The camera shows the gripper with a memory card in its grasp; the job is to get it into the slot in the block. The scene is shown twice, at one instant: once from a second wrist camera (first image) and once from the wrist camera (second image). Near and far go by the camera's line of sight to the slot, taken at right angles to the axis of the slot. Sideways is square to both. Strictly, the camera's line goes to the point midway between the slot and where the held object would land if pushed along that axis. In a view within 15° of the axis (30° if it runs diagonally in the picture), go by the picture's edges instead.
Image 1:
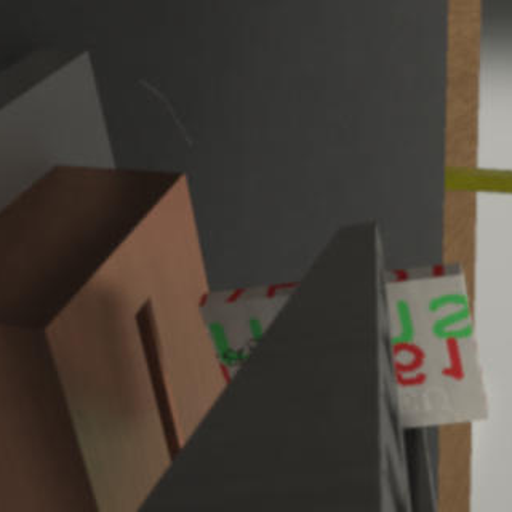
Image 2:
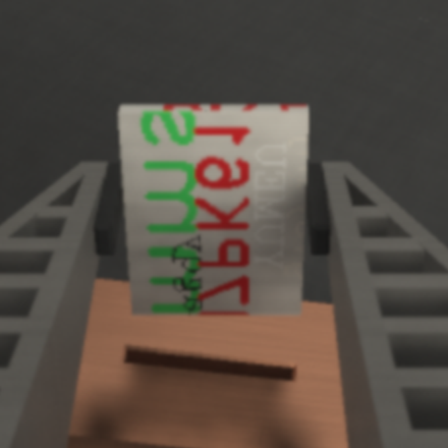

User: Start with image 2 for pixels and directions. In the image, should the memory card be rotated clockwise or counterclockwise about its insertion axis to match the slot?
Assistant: clockwise

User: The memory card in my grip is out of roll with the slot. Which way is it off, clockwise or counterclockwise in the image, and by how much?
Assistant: Counterclockwise, by 4°.

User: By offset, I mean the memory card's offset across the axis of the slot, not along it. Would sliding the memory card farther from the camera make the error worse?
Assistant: Yes

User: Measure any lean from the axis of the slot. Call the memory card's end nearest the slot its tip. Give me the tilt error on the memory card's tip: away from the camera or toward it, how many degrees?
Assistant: Toward the camera, 11°

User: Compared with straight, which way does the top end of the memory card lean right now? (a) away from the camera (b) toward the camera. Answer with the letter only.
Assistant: a

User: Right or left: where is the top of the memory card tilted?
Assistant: left
